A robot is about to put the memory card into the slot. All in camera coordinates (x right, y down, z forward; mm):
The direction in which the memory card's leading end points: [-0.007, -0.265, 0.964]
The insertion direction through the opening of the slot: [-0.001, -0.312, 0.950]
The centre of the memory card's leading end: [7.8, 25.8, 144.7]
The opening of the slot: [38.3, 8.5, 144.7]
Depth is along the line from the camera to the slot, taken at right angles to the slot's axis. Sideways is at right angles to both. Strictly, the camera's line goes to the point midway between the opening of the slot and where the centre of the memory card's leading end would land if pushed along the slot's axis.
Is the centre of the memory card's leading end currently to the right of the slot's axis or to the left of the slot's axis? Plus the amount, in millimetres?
34 mm left

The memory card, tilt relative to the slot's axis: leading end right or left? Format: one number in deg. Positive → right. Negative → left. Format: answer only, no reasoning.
-1.3

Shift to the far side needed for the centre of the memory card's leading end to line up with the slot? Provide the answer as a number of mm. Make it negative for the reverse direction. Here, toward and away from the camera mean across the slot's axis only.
-5

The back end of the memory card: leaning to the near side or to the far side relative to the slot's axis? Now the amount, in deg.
2.5 deg to the near side
